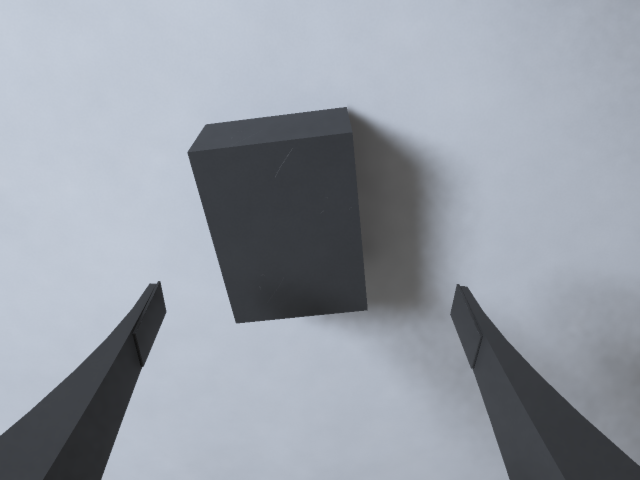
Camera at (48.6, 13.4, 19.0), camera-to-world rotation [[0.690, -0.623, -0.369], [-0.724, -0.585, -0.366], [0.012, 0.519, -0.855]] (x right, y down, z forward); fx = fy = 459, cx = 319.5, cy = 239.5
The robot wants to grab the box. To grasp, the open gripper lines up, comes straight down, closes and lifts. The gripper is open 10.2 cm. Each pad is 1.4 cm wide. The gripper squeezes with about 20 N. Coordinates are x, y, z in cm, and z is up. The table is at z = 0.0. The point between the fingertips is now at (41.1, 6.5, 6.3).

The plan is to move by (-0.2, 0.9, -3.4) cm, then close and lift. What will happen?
It's held firmly, and lifts cleanly.

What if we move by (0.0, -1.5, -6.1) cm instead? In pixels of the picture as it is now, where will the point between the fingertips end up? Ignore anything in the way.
(333, 235)
